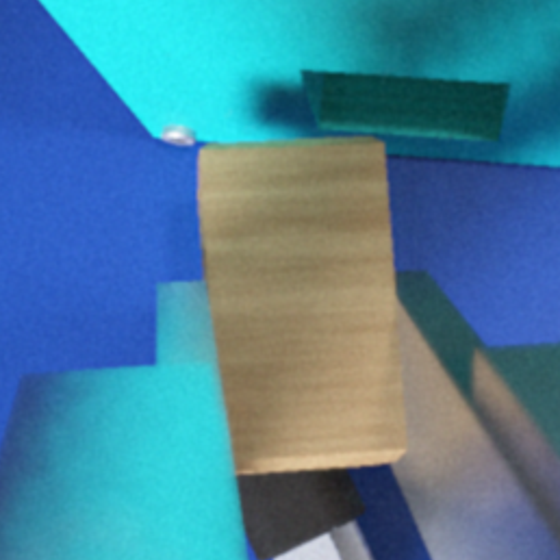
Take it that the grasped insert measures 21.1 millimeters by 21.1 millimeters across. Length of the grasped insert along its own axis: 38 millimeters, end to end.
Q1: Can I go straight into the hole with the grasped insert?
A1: No. Tilt the grasped insert's tail end 10° to the left, pivoting on its leading end. Turn it 12° anticlockwise, as seen from its tail end. Shift the grasped insert 14.3 mm to the right. Then guide it straight in.
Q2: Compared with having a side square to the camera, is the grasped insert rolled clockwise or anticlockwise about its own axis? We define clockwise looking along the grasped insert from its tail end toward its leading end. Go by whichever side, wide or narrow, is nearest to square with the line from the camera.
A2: clockwise
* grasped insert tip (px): (284, 161)
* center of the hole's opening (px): (406, 108)
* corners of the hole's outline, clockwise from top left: (298, 69), (511, 83), (499, 141), (318, 128)
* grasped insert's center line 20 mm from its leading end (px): (295, 323)
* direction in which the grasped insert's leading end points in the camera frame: [-0.07, -0.99, 0.08]
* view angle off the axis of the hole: 73°
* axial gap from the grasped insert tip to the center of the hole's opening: 8.1 mm
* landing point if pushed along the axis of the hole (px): (290, 96)
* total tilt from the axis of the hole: 10°
